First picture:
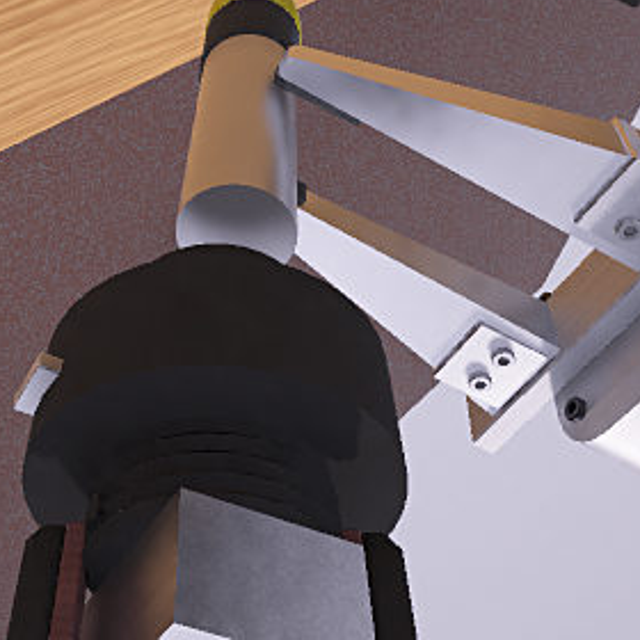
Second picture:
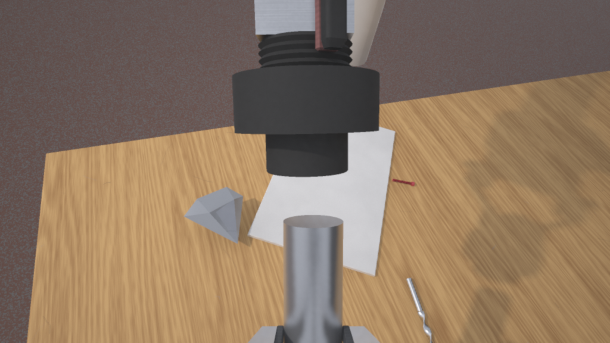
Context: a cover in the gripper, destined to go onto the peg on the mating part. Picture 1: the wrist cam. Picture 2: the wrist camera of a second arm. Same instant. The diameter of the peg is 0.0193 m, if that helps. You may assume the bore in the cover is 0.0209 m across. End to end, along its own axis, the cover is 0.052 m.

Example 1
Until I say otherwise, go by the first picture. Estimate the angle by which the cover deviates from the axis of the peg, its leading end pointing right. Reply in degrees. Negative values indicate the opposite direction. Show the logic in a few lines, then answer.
Leading end at (216, 310)
30 mm back along its center line: (213, 501)
If it were straight, that would be at (198, 492)
The difference has a component of 16.2 px right
At about 8.68 px/mm, that's 16.2 / 8.68 = 1.9 mm
Its back end leans asin(1.9 / 30) = 4° that way, so its leading end points left
Answer: -4
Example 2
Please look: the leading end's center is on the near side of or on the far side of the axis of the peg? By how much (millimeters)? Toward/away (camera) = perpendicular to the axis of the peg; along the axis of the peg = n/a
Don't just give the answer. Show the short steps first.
The first picture: leading end at (216, 310), peg at (236, 234)
The second picture: leading end at (307, 170), peg at (313, 220)
Let g be the gap along the axis, d the offset away from the first picture's camera, and s the offset to the right in the first picture
s ≈ -1.9 mm
In the first picture it looks 11.0 mm out along the axis: 0.62 g + 0.78 d + 0.01 s = 11.0
In the second picture it looks 16.0 mm out along the axis: 0.98 g - 0.09 d - 0.2 s = 16.0
Solving: g = 16.1 mm, d = 1.4 mm
Answer: far side, 1.4 mm
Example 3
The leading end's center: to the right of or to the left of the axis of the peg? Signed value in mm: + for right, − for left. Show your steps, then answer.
Leading end at (216, 310), peg at (236, 234)
Gap along the axis ≈ 16.1 mm
Pushed straight on, it lands at (223, 239)
Its miss has a component of 11.8 px left
Scale that way ≈ 6.34 px/mm
Offset = 11.8 / 6.34 = 1.9 mm
Answer: -1.9
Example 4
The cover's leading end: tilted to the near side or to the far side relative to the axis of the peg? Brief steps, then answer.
If it were straight, the cover would be seen about 43° from end-on
It's seen about 46° from end-on
Its back end leans 46 - 43 = 3° to the far side, so its leading end points to the near side
Answer: near side
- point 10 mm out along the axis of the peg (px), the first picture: (232, 276)
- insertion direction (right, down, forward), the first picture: [0.09, -0.51, 0.86]
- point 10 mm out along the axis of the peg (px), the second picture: (313, 189)
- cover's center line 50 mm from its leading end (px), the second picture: (304, 6)
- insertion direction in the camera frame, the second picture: [0.00, 1.00, 0.06]
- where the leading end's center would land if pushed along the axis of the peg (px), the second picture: (307, 220)
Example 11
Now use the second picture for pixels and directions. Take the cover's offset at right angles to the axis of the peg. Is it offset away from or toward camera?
Away
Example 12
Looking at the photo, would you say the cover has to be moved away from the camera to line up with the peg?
No
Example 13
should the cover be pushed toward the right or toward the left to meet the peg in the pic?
toward the right
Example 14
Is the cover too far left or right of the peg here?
left
